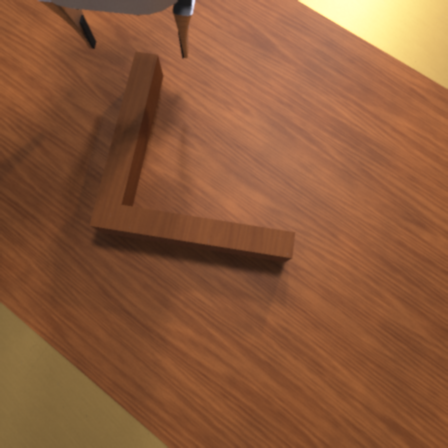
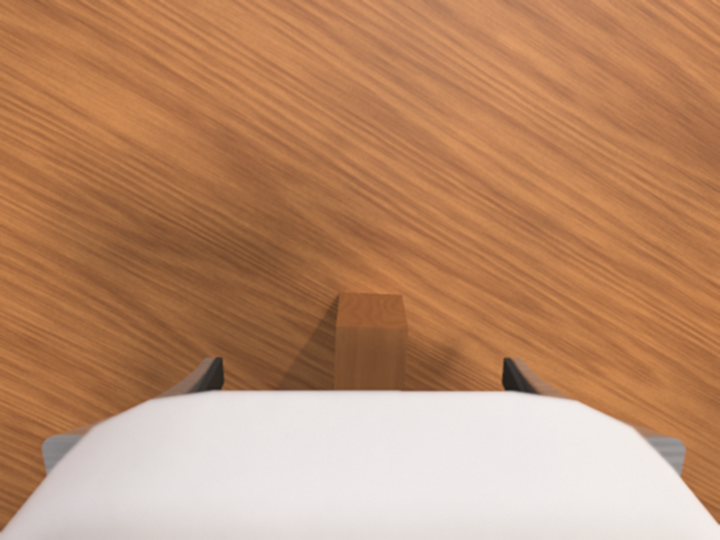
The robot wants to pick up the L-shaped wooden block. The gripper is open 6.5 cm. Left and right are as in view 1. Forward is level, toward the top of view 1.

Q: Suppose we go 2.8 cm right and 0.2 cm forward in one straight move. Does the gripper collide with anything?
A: No
